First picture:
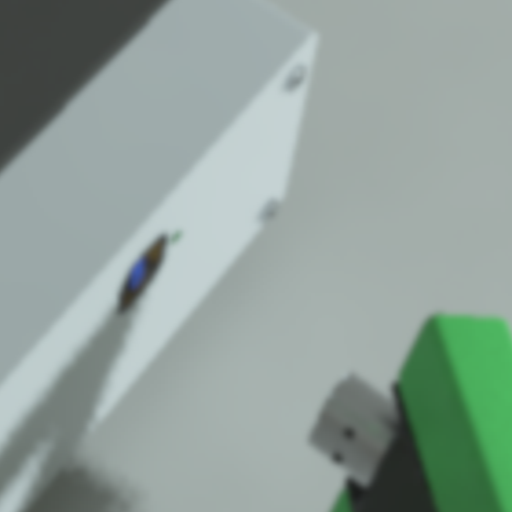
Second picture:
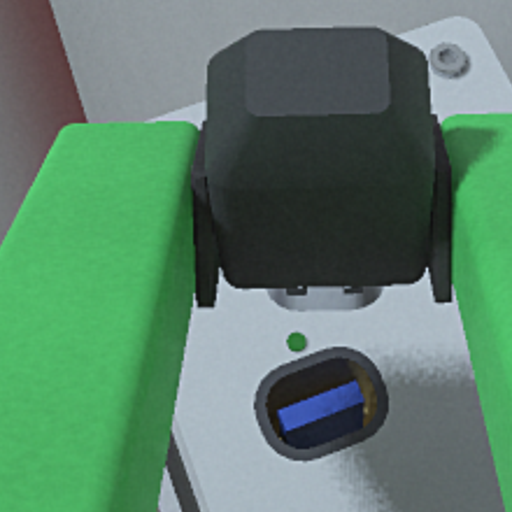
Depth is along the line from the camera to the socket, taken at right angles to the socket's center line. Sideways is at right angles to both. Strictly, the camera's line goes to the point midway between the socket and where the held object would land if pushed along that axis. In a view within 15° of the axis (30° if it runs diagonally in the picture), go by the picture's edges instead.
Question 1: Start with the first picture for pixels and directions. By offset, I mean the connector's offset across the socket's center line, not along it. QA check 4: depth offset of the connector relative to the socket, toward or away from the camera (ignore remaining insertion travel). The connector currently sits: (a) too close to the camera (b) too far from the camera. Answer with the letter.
b

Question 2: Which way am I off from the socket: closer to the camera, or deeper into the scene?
Deeper into the scene.
